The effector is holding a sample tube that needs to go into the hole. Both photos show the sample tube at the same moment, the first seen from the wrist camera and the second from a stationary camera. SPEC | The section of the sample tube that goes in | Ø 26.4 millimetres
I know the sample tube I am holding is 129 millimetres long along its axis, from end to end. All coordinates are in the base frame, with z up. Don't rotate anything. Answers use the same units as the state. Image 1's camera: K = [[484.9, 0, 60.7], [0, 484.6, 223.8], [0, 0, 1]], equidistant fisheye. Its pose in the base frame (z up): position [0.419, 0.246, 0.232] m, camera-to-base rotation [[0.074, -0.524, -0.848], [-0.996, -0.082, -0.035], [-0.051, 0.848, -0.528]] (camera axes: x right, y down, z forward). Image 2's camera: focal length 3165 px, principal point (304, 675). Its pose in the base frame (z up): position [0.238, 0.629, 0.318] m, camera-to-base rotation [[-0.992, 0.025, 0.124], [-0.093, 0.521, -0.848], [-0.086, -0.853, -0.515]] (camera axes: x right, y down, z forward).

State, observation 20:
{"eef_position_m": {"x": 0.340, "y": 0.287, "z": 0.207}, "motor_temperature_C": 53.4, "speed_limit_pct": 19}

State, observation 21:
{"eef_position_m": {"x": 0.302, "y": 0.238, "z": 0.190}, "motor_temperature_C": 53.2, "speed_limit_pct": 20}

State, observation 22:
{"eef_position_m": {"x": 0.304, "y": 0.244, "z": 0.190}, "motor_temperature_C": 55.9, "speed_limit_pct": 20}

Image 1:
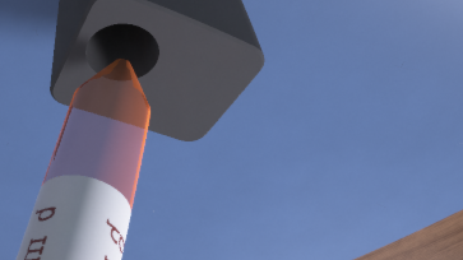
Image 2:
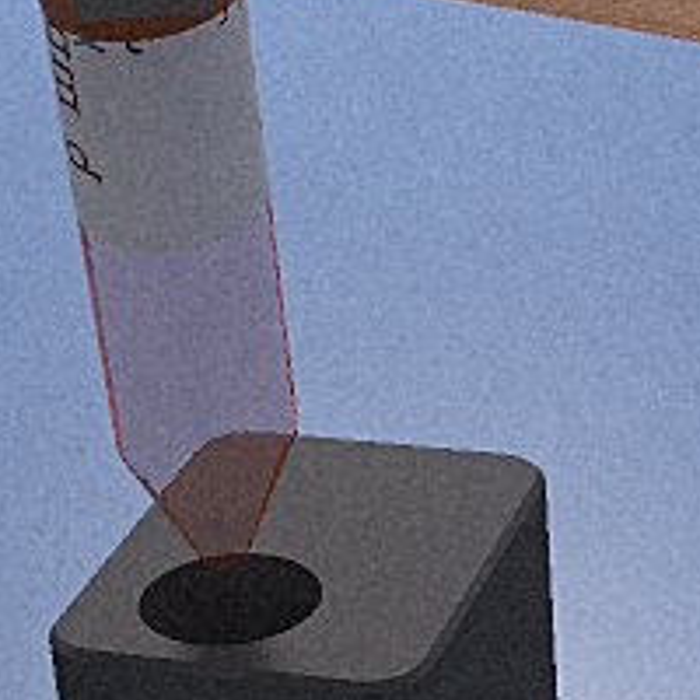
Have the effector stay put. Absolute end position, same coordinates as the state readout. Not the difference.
{"x": 0.304, "y": 0.244, "z": 0.190}
